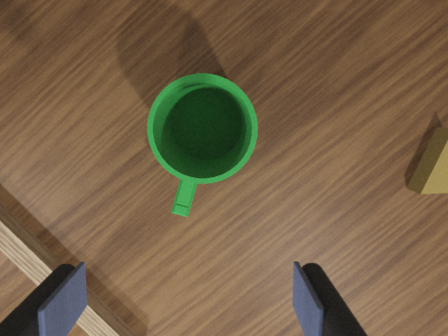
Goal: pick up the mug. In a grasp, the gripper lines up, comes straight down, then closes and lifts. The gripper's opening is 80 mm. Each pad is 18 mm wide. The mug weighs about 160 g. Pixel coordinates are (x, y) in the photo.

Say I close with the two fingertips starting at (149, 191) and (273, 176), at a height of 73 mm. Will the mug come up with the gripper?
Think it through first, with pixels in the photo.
Way in: clear.
The fingers overlap it by 3 mm from their tips.
They meet a corner or a slope.
That's too steep for friction to hold.
Answer: No.
